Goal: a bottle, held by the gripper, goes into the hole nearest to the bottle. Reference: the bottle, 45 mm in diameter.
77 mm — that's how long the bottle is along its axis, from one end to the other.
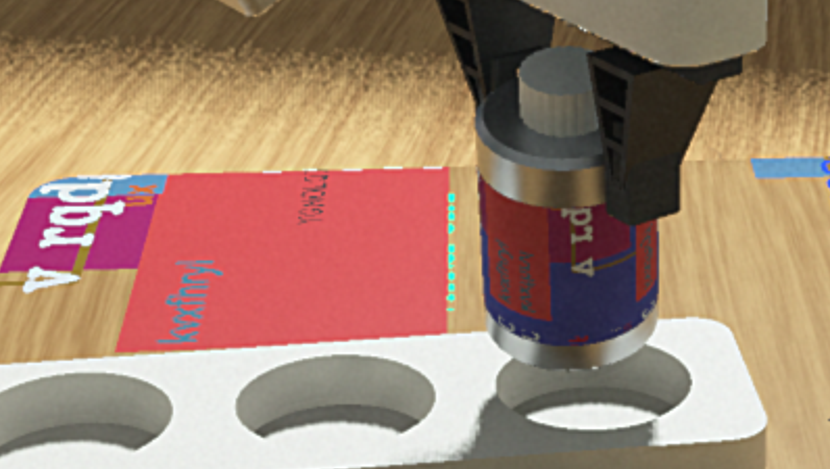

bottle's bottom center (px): [571, 321]
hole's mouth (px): [593, 381]
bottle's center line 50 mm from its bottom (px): [567, 162]
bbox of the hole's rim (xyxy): [495, 337, 692, 429]
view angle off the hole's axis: 62.5°
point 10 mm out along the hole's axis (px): [593, 347]
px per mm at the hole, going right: 3.8
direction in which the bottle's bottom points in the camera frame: [0.00, 0.85, 0.53]
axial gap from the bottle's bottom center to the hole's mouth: 18.2 mm
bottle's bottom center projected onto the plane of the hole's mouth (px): [572, 384]
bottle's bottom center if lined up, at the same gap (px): [593, 318]
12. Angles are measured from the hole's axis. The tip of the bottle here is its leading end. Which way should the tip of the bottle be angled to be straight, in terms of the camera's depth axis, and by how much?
Toward the camera, 12.0°
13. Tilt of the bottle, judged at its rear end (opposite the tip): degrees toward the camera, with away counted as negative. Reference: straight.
12.0°
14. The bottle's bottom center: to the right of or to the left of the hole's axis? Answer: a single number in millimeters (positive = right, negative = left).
-5.6
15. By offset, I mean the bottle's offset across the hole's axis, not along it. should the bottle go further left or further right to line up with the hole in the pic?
further right
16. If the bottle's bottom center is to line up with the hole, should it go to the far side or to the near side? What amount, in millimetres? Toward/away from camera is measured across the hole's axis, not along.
far side, 1.2 mm
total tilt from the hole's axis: 12.0°
